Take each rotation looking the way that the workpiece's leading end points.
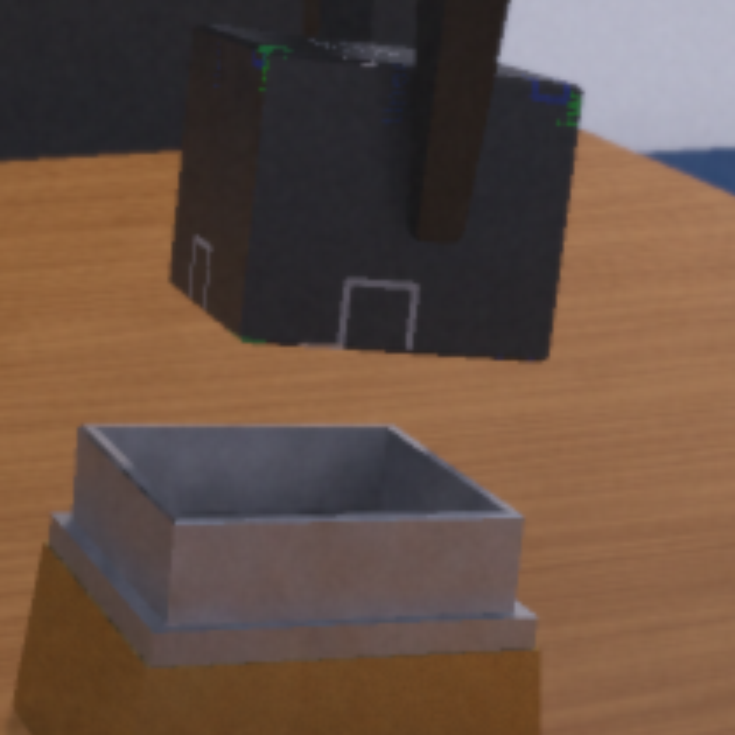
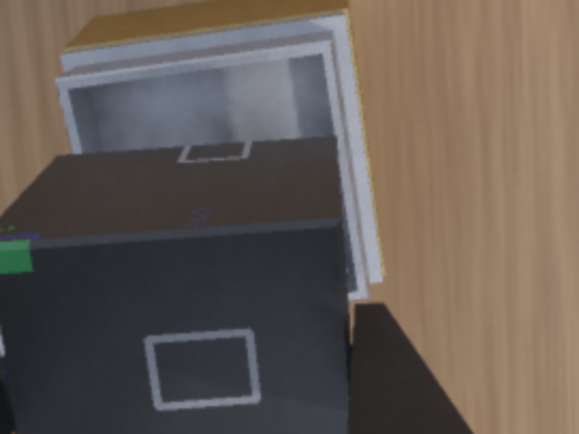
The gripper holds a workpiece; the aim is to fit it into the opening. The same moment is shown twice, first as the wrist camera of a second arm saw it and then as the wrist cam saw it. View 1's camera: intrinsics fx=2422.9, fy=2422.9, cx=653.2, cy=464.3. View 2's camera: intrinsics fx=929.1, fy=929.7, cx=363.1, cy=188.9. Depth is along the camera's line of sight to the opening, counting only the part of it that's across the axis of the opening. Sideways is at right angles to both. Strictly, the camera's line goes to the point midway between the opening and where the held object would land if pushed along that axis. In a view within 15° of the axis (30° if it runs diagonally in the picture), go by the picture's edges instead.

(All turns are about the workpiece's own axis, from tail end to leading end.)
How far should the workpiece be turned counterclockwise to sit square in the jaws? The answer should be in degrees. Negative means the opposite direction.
1
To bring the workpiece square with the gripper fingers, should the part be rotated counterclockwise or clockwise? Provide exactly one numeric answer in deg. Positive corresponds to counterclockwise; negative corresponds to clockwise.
1
